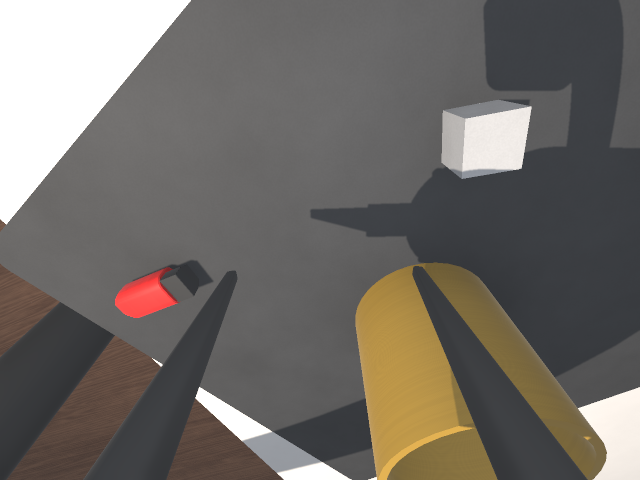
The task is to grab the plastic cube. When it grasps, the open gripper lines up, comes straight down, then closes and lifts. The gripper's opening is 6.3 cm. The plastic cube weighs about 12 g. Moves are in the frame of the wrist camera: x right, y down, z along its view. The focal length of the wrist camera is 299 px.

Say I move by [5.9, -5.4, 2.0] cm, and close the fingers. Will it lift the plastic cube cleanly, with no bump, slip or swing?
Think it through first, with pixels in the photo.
Open fingertips: [387, 144] and [536, 139]
Their height above the table: 1.2 cm
Way in: clear.
The fingers overlap it by 1.2 cm from their tips.
Width at the pads: 2.3 cm
Once gripped, the pads press on it about 5° from head-on.
Weight: about 12 g
Center of mass: [480, 138], 0.1 cm horizontally from the middle of where it's gripped
The pads can hold that.
Answer: Yes

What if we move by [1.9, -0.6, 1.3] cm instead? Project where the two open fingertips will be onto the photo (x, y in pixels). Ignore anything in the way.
[293, 255] and [450, 251]

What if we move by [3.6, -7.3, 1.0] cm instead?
[334, 87] and [496, 81]
